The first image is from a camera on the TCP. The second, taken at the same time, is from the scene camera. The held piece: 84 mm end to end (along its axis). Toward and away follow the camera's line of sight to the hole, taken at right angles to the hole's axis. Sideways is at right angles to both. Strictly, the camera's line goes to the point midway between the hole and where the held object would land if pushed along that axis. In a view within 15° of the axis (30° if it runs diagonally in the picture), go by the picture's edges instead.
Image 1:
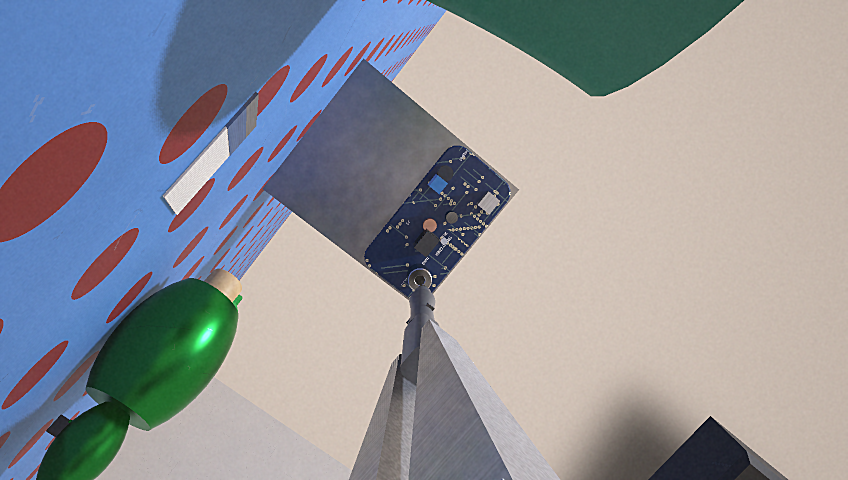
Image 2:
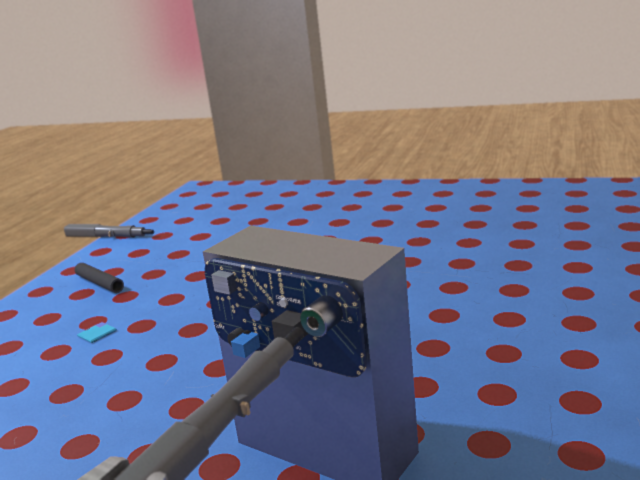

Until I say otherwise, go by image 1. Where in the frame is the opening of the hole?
(420,280)
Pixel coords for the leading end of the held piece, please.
(422,289)
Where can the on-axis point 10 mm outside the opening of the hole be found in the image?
(421,286)
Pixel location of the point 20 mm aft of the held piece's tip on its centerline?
(422,302)
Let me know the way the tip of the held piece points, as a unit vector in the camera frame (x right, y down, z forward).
[0.00, -0.18, 0.98]
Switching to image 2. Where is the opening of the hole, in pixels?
(312,322)
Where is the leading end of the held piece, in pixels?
(299,332)
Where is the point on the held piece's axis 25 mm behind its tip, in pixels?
(253,377)
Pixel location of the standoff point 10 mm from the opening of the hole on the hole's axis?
(294,337)
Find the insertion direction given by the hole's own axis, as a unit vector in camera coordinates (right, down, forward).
[0.56, -0.36, 0.74]
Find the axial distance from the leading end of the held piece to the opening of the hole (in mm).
8.9
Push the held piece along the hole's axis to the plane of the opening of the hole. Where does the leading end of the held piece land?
(314,319)
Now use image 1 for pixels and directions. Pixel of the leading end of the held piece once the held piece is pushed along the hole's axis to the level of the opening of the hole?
(420,283)
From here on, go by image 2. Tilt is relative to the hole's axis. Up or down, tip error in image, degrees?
Up 5°
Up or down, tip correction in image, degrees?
Down 5°
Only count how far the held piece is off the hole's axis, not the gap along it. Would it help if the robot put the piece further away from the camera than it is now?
Yes
